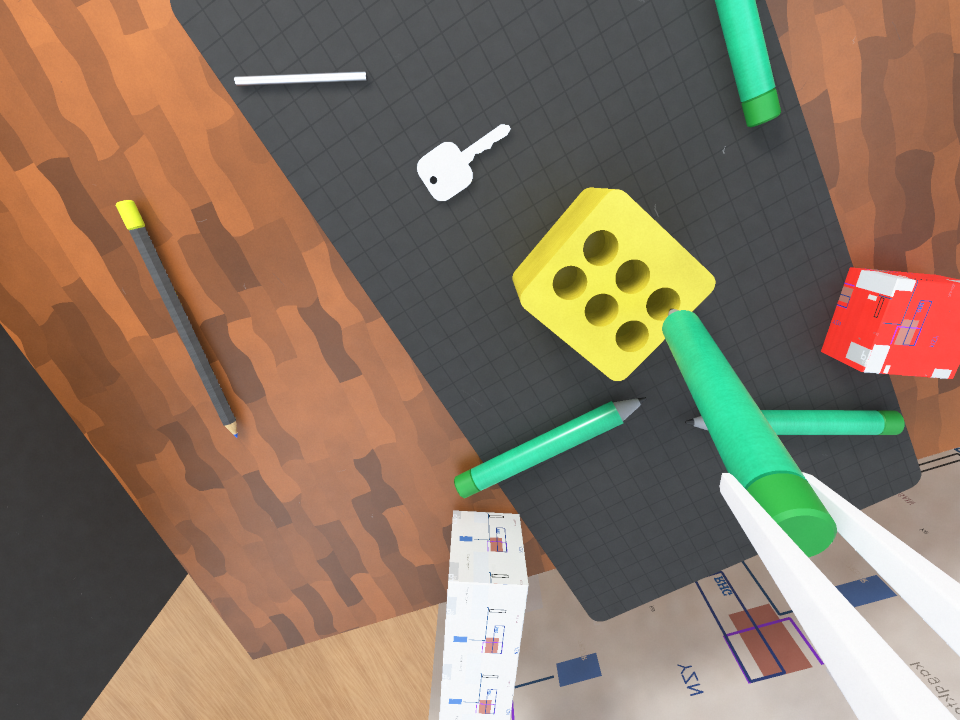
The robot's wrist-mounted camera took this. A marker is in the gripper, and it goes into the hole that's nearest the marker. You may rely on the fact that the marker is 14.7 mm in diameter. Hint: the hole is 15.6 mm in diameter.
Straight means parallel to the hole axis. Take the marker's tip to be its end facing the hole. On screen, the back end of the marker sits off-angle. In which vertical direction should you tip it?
Up
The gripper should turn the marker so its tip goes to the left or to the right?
So the tip goes to the left.
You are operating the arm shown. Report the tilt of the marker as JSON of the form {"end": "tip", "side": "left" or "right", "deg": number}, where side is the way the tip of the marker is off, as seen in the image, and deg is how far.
{"end": "tip", "side": "right", "deg": 8}
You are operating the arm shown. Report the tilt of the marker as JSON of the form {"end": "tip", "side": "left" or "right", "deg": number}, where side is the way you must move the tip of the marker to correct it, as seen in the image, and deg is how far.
{"end": "tip", "side": "left", "deg": 8}
